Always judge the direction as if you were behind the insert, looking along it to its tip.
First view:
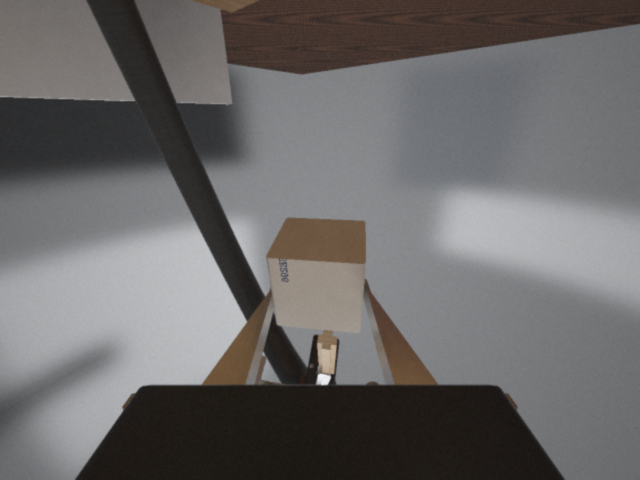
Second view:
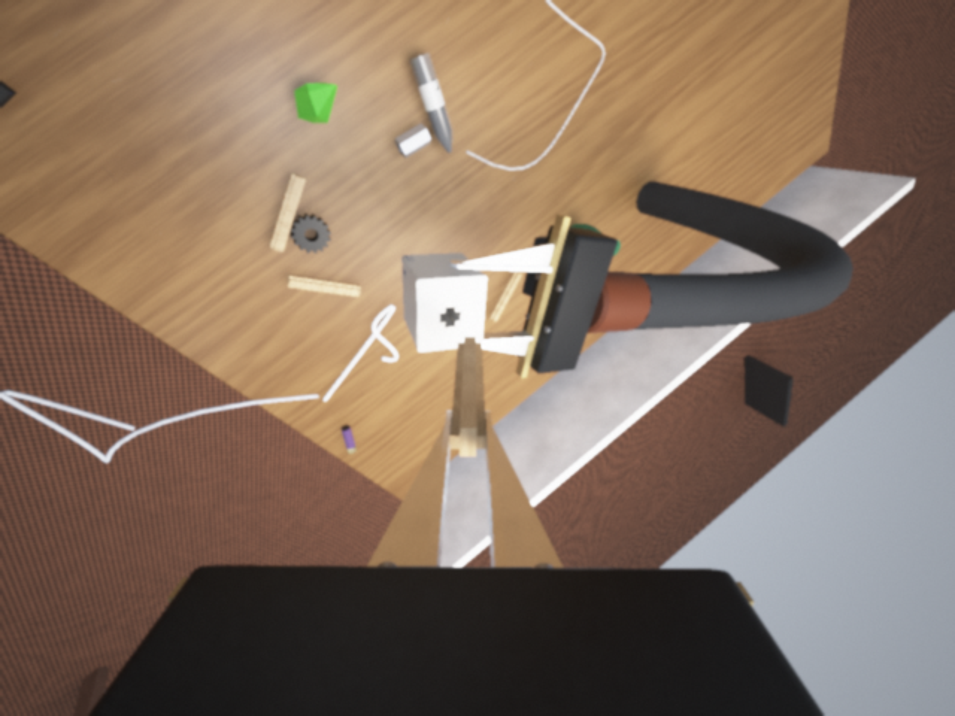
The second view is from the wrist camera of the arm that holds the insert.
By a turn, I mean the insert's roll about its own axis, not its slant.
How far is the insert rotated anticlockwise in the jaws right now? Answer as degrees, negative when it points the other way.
0
